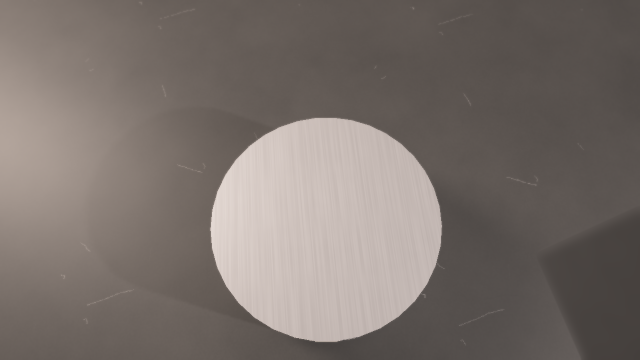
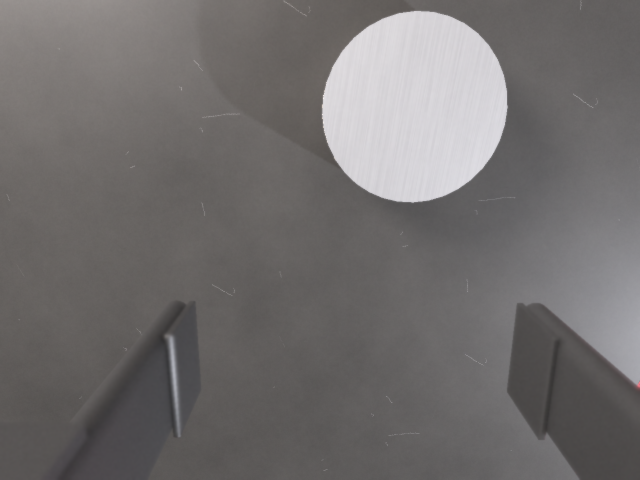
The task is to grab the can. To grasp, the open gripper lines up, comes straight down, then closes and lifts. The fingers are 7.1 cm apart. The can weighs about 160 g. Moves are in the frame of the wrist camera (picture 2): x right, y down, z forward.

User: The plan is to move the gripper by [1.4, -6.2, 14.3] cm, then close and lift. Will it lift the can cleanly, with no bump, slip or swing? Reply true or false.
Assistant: false

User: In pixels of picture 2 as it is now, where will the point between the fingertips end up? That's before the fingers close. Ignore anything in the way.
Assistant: [362, 167]

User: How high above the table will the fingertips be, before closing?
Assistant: 1.0 cm

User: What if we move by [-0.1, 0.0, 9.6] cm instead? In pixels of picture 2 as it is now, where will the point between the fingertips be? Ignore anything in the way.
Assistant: [335, 296]

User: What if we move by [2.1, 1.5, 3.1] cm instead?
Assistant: [417, 376]

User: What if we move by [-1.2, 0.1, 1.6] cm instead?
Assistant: [305, 338]
